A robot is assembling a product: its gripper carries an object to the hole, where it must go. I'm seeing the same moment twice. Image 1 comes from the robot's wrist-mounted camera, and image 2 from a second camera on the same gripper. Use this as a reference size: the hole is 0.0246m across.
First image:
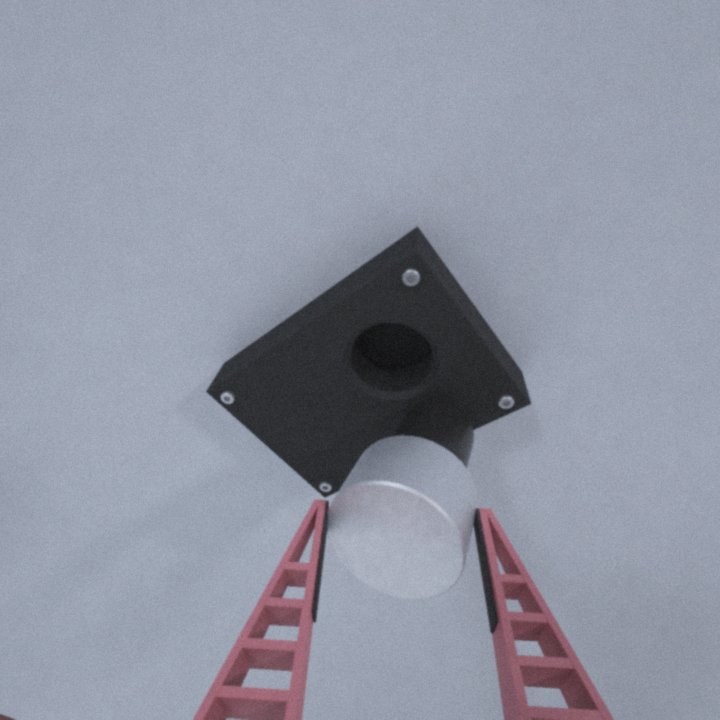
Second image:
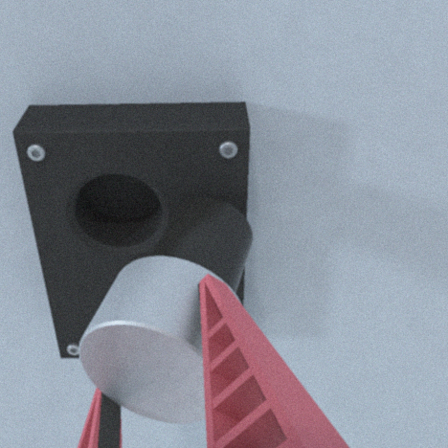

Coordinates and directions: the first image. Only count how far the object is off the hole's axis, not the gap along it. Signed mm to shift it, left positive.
14.8 mm
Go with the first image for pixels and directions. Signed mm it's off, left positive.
-14.8 mm
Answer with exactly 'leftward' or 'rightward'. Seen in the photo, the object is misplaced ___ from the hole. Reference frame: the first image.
rightward
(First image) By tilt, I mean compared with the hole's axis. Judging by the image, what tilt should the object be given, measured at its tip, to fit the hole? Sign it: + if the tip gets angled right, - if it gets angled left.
-13°
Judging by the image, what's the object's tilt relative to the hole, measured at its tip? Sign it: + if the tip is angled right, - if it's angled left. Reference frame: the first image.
13°
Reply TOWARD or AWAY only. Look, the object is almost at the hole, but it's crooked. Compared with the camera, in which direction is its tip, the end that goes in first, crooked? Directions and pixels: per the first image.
AWAY
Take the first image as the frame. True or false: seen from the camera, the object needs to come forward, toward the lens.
True
